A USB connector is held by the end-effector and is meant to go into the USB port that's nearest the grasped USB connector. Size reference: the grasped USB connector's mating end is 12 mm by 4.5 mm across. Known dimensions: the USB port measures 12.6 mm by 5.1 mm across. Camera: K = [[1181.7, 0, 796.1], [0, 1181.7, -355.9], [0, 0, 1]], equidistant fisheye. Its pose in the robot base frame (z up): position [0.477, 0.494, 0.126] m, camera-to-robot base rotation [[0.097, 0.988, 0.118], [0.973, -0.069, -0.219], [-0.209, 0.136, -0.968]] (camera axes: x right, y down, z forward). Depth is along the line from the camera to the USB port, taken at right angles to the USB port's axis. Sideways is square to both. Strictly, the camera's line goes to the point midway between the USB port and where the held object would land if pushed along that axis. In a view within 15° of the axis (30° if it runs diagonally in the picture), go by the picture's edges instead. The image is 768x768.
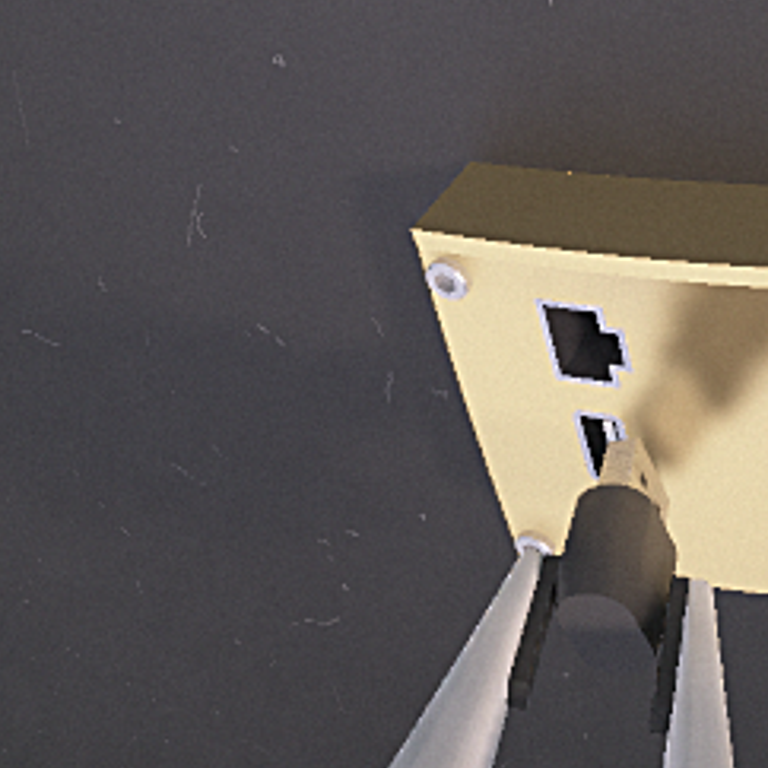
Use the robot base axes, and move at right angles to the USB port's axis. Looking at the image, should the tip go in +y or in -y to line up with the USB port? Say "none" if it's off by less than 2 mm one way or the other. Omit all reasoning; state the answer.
-y
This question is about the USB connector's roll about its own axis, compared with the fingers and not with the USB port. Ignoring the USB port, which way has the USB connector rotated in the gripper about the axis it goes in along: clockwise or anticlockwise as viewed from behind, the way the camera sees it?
anticlockwise
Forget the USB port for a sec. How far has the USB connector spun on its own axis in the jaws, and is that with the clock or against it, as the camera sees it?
25 degrees against the clock
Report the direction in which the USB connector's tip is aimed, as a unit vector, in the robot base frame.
[0.12, -0.21, -0.97]
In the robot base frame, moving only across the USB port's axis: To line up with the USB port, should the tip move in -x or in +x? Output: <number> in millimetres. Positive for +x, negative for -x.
-0.7
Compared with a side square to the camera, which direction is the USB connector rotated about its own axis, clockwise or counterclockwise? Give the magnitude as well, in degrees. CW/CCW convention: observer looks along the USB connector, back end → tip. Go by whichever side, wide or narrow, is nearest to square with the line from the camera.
28° counterclockwise
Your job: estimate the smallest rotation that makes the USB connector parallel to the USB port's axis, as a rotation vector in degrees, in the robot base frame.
[12, 7, 0]
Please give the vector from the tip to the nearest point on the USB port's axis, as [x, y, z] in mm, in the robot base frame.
[-0.7, -5.6, 0.0]
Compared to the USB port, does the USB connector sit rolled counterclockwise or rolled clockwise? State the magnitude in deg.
12° counterclockwise
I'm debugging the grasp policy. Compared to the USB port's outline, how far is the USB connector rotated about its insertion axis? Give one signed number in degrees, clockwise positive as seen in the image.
-12°
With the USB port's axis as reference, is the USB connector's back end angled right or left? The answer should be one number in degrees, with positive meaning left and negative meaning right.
-8
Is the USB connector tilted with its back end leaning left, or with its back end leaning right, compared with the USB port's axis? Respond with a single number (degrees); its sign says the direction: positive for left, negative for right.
-8
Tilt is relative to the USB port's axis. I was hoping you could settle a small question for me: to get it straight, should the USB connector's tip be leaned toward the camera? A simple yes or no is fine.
Yes
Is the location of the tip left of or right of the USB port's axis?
right
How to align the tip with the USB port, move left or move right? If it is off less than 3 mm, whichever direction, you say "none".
left
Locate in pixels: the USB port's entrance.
(605, 449)
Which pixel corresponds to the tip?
(639, 471)
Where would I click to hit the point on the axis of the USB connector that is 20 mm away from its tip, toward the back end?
(618, 570)
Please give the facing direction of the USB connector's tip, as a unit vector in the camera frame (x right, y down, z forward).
[0.01, 0.00, 1.00]
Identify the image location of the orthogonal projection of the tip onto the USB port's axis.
(598, 462)
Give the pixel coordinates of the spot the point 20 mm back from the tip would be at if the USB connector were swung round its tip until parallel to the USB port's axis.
(587, 579)
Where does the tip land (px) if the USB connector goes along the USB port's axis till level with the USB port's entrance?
(645, 458)
